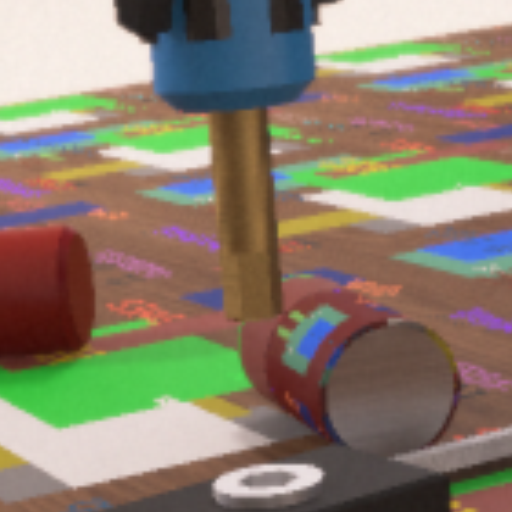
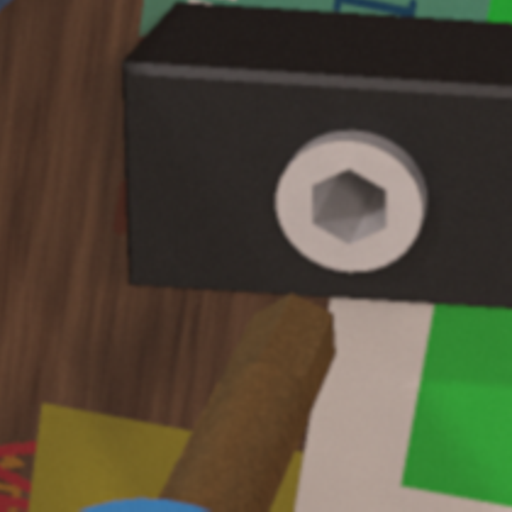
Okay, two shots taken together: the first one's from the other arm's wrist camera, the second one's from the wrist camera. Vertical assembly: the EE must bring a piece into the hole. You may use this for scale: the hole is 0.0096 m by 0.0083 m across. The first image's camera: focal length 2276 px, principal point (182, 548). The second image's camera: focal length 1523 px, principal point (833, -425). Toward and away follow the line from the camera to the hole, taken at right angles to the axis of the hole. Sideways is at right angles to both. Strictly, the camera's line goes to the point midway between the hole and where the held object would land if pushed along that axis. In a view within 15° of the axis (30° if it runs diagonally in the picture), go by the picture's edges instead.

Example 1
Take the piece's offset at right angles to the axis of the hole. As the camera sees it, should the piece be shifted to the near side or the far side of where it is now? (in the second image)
the far side
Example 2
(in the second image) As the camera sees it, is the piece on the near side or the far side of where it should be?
the near side
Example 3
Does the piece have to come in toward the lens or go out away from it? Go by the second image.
out
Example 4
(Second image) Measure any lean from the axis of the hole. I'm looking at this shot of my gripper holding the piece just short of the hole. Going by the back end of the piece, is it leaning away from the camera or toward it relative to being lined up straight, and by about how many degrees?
Toward the camera, 2°
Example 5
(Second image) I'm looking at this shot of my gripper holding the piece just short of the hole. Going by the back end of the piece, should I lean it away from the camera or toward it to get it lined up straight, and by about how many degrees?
Away from the camera, 2°
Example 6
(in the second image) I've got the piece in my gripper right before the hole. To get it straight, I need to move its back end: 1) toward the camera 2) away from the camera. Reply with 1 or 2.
2
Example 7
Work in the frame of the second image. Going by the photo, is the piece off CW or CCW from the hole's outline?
It's off 4° CCW.
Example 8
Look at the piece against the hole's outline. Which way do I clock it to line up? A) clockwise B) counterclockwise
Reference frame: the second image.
A
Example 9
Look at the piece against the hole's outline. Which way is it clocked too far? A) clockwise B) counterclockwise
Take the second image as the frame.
B
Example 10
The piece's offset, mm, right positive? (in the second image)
1.1 mm
